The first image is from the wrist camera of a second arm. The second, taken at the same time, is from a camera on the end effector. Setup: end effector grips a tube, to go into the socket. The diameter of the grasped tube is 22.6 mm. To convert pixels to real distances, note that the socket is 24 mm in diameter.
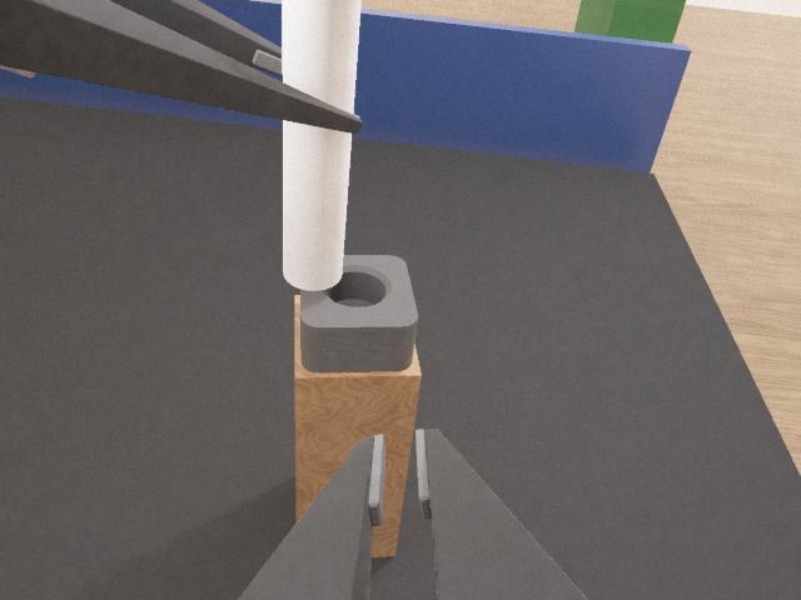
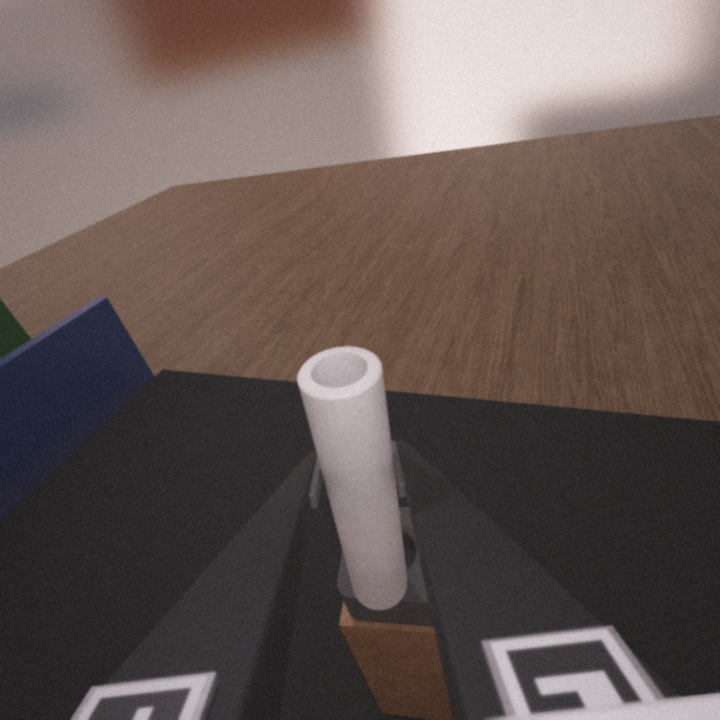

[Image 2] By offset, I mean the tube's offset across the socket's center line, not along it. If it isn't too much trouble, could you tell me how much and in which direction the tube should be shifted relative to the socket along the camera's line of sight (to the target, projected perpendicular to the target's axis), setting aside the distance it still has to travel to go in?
15 mm away from the camera
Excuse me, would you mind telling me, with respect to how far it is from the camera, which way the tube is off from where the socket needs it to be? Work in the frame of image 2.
Too near the camera
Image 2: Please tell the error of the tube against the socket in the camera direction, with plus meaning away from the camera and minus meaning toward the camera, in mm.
-15 mm
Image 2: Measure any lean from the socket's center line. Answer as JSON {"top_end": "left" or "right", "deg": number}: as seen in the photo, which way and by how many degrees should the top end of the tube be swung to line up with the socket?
{"top_end": "left", "deg": 4}
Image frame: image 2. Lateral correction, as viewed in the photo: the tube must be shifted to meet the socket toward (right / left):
Right
